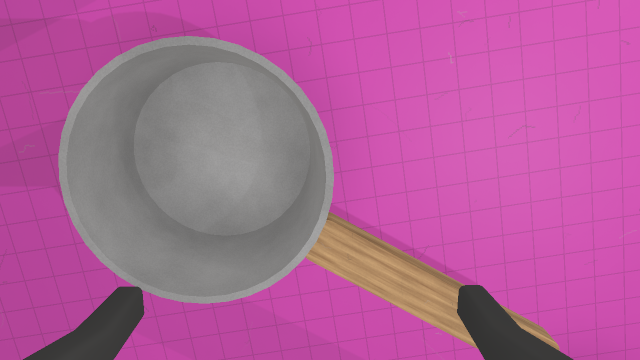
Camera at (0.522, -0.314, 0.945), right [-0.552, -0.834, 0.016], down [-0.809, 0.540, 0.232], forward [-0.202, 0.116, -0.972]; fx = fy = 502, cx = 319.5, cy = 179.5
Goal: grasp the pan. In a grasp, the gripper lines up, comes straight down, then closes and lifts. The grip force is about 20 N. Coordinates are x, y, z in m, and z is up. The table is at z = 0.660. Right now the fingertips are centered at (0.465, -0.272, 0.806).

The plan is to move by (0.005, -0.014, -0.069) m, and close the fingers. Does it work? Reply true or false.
false
